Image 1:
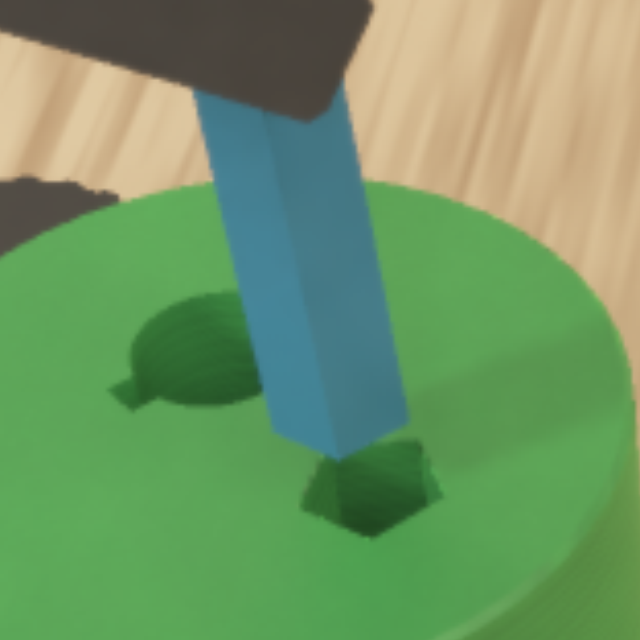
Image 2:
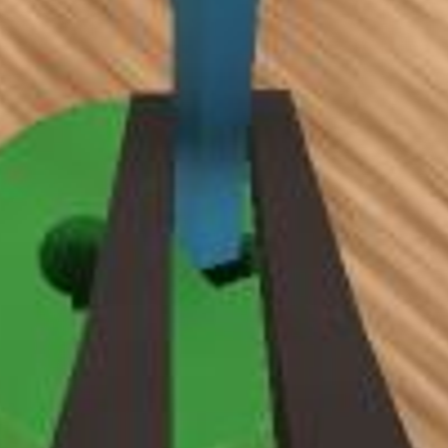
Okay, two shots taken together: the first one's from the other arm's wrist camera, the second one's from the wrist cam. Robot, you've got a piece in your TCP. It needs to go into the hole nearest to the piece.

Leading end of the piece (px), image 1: (343, 416)
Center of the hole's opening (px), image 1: (371, 484)
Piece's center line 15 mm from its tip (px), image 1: (301, 218)
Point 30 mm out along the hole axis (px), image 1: (299, 83)
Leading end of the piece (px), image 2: (209, 239)
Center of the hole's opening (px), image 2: (225, 254)
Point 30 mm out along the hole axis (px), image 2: (242, 141)
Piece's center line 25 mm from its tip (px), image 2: (213, 146)
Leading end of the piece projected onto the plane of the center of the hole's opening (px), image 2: (207, 253)
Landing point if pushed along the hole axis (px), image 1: (352, 466)
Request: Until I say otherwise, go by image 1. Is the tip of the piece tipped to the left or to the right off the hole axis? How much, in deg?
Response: 1° right
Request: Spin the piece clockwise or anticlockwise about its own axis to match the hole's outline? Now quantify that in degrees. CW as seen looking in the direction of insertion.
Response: 2° anticlockwise
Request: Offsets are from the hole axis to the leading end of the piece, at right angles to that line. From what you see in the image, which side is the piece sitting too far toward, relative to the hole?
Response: The left
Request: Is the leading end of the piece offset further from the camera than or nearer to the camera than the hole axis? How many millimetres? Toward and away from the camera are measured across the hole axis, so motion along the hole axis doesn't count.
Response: 2.0 mm further
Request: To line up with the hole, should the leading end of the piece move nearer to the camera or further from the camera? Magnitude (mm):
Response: 2.0 mm nearer
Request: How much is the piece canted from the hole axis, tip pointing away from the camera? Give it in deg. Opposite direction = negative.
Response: -2
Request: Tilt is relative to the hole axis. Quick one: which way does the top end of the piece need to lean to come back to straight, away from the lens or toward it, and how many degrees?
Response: Toward the lens, 2°
